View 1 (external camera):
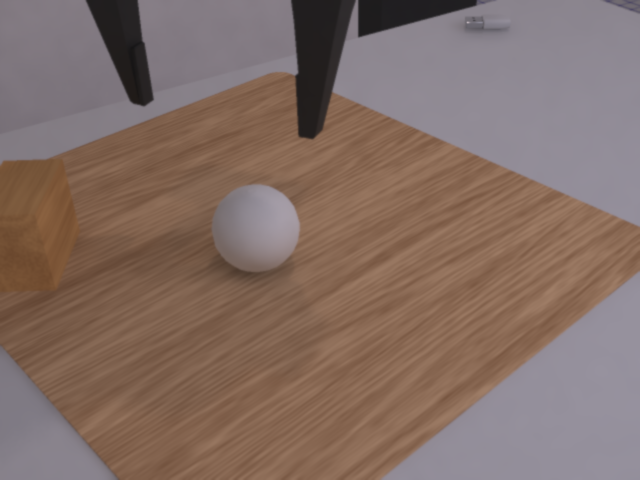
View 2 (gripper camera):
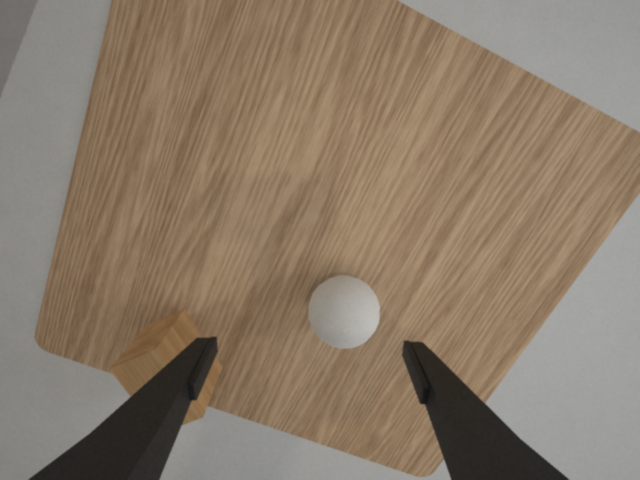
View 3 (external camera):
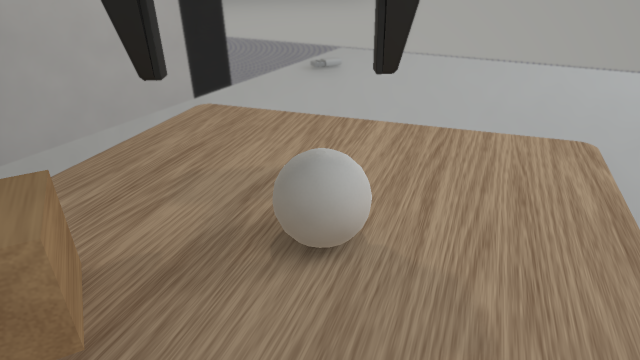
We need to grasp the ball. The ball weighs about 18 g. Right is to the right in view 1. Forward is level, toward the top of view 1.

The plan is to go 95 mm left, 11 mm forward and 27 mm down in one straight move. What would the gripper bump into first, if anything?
Nothing
